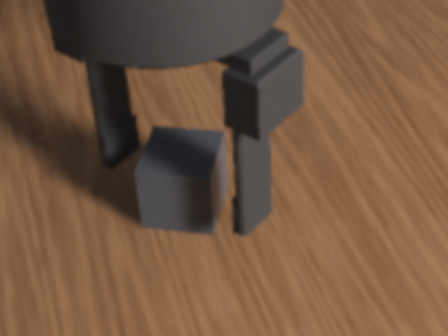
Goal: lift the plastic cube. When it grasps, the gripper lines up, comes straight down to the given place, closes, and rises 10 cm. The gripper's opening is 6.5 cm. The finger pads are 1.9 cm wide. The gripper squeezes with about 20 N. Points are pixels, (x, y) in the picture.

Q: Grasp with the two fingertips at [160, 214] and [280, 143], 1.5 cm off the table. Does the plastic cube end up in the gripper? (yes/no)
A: no
